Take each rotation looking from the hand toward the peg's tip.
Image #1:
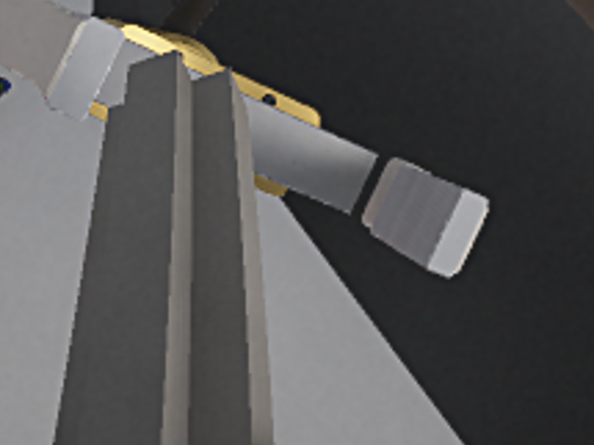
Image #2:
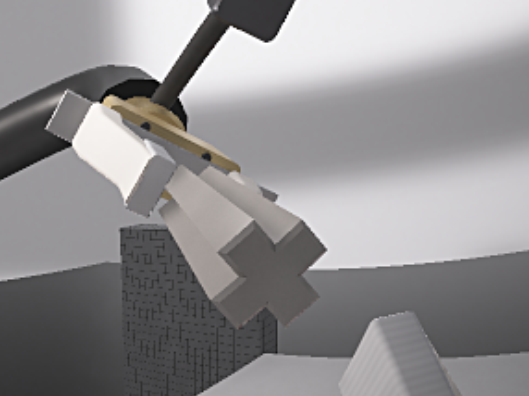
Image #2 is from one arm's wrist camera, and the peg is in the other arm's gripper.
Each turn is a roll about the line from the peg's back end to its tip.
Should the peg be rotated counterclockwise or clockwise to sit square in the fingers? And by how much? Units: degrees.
Clockwise, 22°
